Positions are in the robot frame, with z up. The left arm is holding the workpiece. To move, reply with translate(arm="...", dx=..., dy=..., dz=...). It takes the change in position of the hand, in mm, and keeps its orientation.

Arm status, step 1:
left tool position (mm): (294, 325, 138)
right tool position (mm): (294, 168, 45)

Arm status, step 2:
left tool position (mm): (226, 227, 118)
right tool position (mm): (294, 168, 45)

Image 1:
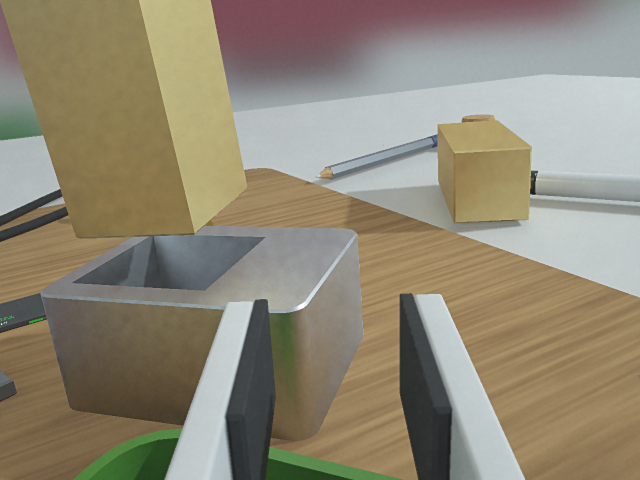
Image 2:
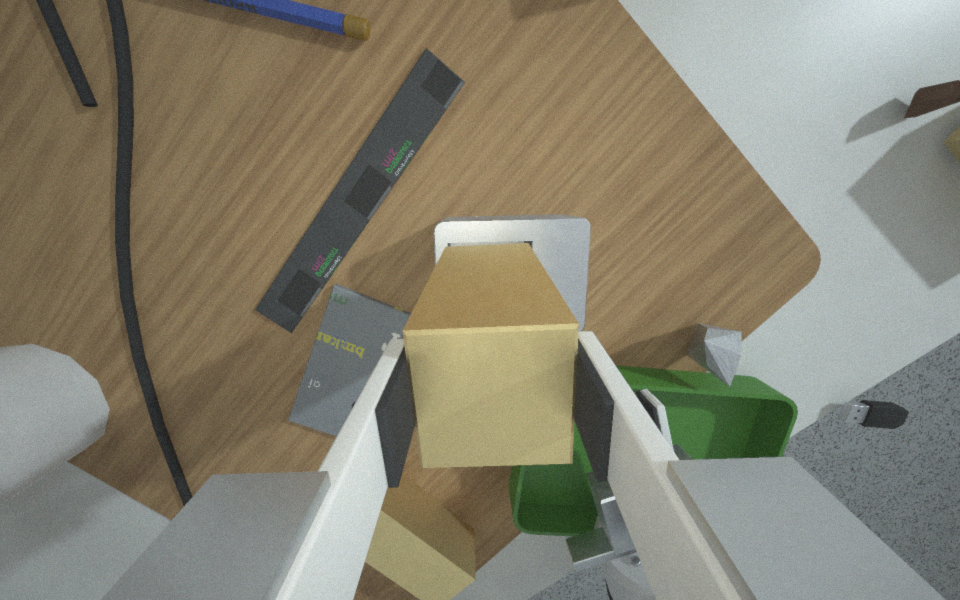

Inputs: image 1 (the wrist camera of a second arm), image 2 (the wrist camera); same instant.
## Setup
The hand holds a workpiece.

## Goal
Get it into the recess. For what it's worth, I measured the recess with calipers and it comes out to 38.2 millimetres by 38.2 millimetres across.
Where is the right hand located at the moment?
(294, 168, 45)
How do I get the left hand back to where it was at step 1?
translate(arm="left", dx=68, dy=98, dz=20)
